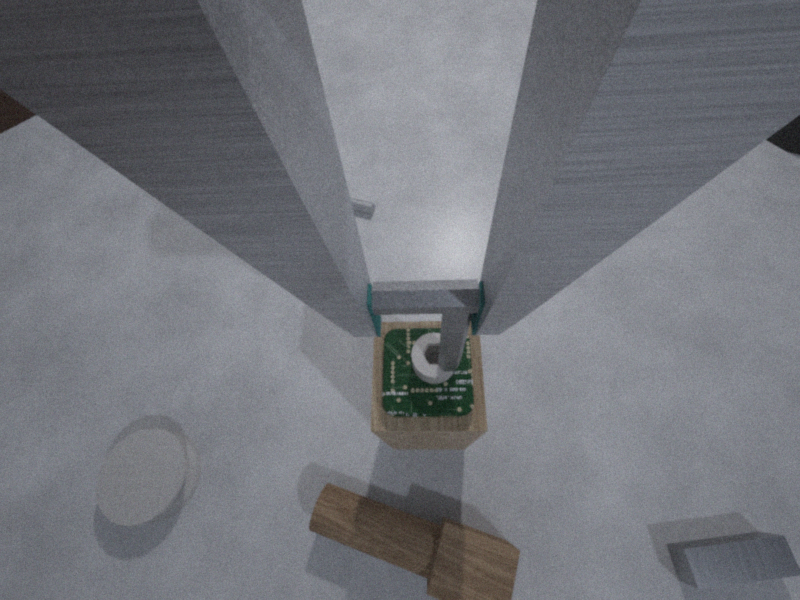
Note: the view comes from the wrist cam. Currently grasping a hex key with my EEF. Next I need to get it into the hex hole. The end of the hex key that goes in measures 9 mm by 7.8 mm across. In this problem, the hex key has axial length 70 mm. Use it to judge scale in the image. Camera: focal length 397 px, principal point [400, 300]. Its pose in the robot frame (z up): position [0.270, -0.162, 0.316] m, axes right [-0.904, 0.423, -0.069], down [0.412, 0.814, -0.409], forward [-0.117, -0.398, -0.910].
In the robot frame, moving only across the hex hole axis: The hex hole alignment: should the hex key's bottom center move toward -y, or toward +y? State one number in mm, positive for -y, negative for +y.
5.8

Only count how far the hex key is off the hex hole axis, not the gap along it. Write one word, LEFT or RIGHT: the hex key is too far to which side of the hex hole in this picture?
RIGHT

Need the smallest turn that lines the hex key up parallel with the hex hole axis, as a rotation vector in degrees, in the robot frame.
[0, 0, 0]

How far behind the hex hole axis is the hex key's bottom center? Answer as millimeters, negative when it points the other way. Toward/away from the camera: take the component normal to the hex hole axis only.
-2.8

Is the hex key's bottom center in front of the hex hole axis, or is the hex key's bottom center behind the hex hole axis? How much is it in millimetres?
In front, 2.8 mm

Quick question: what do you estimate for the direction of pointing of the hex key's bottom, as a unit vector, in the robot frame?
[0.00, 0.00, -1.00]

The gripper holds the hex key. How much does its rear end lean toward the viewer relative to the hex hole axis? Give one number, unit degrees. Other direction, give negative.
0

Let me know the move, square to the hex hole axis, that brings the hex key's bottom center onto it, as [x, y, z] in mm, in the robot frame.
[3.7, -5.8, 0.0]

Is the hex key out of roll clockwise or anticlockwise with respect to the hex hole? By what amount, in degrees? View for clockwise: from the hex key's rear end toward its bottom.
0°

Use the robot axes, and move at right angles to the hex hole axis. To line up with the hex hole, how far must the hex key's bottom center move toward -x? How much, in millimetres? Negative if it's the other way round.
-3.7

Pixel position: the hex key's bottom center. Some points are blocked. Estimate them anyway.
[448, 362]

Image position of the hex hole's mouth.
[434, 354]

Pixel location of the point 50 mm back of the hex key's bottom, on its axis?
[456, 318]

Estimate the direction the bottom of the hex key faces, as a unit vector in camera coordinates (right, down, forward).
[0.07, 0.41, 0.91]

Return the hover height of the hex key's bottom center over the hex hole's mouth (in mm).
0.2 mm

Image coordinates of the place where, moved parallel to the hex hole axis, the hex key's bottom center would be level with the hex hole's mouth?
[448, 362]
